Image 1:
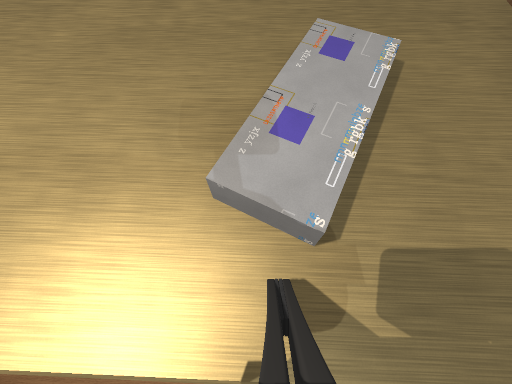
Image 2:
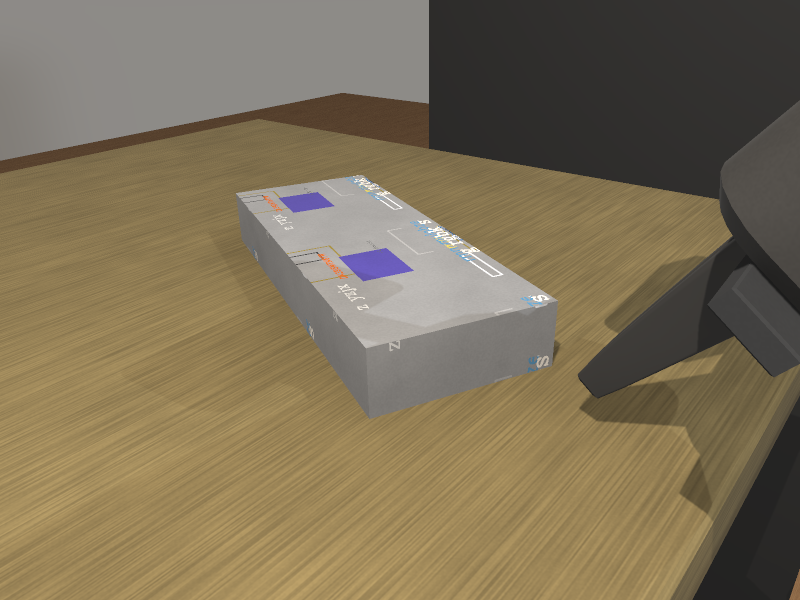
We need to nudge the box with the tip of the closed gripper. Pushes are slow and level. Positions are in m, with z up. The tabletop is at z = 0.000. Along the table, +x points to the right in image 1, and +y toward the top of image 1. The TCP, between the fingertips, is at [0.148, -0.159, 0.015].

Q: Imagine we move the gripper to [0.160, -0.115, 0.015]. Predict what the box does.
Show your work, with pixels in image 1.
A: The push goes from [278, 286] to [296, 203].
In image 1, it goes mostly up.
The center of mass is at [316, 111].
The push's line passes through the center of mass.
Pushing up, through the center of mass, slides it with almost no turn.
Answer: It slides along with almost no turn.

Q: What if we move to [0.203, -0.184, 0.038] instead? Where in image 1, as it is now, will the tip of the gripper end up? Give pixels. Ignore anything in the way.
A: [438, 352]

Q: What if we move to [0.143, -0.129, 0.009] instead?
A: [266, 231]
